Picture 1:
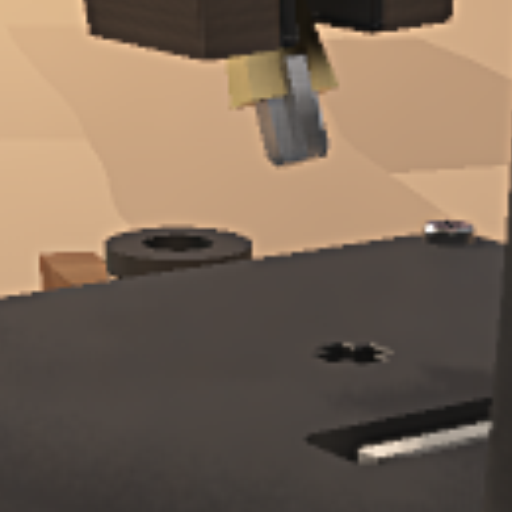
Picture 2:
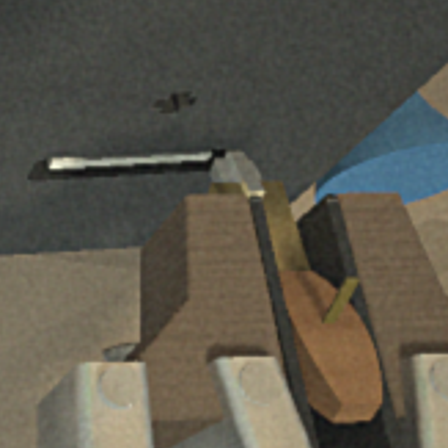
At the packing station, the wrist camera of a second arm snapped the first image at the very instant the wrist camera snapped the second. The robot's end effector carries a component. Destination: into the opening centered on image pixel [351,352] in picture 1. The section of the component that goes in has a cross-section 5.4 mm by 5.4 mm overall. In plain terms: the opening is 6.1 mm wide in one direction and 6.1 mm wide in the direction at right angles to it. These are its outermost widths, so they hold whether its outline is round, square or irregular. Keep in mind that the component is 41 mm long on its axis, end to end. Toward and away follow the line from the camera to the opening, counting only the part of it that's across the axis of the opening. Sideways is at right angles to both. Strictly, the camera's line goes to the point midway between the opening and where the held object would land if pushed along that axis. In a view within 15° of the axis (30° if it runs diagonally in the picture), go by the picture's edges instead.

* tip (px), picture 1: [300, 161]
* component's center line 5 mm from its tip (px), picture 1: [287, 105]
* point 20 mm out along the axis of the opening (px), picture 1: [356, 117]
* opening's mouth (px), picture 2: [174, 103]
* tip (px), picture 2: [228, 162]
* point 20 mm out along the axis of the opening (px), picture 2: [206, 223]
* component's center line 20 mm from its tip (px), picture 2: [283, 270]
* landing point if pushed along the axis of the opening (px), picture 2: [202, 71]
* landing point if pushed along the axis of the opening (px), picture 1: [297, 328]
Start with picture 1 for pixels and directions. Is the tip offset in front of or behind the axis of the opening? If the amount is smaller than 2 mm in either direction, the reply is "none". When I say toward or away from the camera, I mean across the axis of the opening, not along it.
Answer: behind
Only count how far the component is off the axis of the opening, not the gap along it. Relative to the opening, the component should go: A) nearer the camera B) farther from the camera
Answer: A
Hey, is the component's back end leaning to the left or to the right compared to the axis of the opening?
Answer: left
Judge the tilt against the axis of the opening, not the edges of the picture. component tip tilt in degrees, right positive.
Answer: 15
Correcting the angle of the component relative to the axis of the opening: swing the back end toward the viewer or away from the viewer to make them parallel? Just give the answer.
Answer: toward
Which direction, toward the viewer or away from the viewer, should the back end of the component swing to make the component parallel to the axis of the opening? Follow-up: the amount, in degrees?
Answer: 15° toward
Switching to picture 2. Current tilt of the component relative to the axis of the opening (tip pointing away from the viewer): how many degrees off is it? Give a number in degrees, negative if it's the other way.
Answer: 20
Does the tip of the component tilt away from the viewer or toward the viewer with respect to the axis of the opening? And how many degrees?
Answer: 20° away
